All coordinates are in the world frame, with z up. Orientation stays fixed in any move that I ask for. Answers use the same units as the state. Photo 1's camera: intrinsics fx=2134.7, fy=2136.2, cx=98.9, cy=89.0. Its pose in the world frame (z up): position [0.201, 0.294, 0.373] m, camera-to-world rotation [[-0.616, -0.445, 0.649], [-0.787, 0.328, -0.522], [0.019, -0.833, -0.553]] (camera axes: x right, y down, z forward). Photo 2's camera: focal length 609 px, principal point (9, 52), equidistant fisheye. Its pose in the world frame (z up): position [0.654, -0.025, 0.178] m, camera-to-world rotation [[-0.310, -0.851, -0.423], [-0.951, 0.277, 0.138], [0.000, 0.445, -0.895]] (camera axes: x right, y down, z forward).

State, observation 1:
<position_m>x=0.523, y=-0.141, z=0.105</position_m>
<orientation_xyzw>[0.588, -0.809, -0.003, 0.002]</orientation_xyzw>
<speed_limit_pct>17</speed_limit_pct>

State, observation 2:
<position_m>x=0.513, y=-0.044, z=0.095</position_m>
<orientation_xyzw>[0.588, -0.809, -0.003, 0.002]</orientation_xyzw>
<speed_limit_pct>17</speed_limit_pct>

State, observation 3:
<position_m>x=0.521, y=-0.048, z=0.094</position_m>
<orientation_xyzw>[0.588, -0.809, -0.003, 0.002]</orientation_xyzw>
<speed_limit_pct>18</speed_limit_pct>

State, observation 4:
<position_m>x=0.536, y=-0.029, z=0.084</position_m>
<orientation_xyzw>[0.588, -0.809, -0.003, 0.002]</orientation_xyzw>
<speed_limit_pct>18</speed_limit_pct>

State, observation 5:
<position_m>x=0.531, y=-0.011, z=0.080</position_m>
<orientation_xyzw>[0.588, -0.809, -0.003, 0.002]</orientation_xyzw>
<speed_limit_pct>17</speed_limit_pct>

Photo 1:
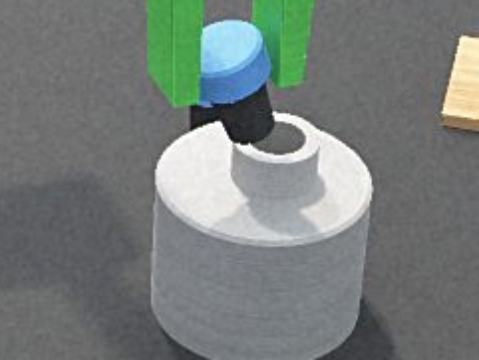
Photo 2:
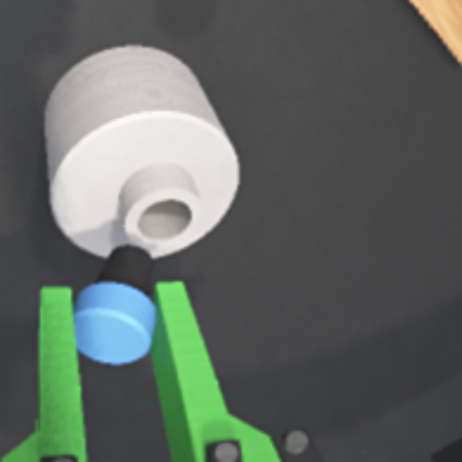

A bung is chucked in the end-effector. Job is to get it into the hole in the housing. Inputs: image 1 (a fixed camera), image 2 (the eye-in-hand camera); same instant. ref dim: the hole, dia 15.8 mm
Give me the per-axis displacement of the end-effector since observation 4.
x=-0.005, y=0.018, z=-0.004

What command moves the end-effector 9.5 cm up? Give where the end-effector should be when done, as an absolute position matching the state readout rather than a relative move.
x=0.531, y=-0.011, z=0.175
